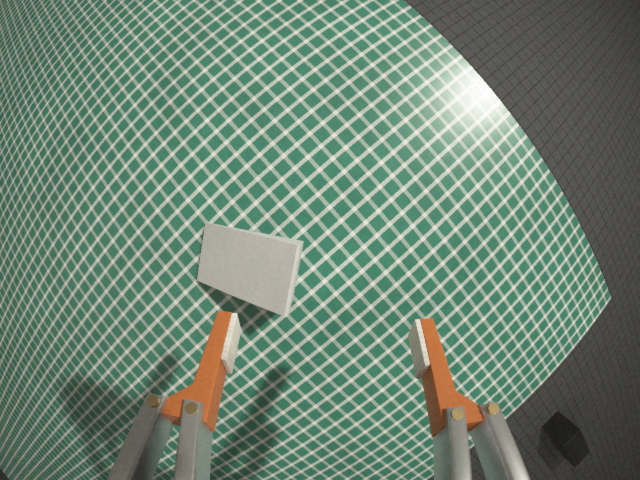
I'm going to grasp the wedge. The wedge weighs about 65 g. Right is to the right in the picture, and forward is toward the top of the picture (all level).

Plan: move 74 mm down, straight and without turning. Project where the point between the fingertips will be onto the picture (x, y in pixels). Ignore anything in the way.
(323, 289)

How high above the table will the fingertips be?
19 mm

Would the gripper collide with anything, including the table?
Yes.

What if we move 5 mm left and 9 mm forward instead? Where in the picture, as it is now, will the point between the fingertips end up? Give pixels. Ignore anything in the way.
(314, 305)

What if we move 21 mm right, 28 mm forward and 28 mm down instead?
(367, 253)

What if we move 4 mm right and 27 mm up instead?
(340, 351)

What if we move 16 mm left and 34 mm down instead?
(294, 305)
